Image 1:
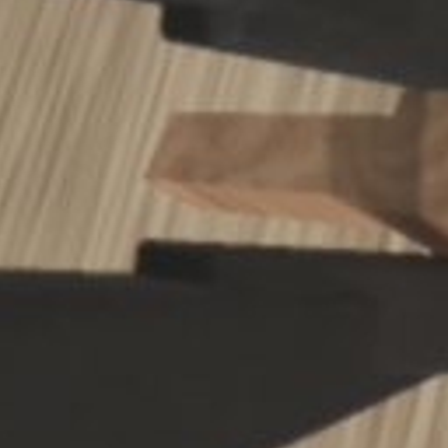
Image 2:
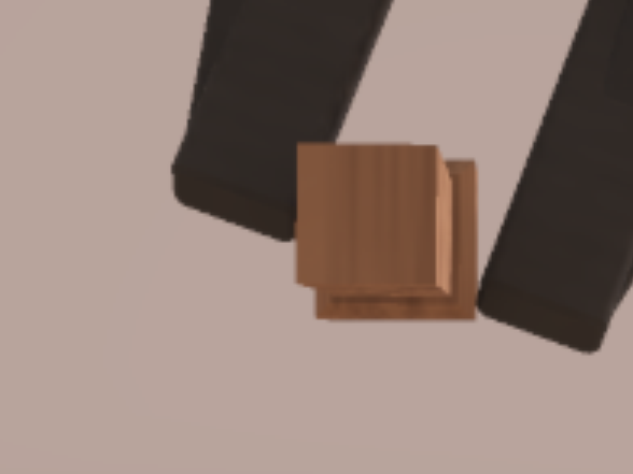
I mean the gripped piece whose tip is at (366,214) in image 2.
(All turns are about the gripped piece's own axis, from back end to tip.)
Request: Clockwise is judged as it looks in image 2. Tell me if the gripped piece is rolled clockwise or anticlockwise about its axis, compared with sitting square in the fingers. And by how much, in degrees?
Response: 20° anticlockwise

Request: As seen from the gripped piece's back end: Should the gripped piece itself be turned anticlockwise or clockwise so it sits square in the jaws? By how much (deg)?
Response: 20° anticlockwise

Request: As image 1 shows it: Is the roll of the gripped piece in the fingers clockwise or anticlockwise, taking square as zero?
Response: Clockwise

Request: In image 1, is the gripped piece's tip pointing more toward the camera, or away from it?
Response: Away

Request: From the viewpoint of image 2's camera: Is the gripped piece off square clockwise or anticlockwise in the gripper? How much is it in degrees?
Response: 20° anticlockwise
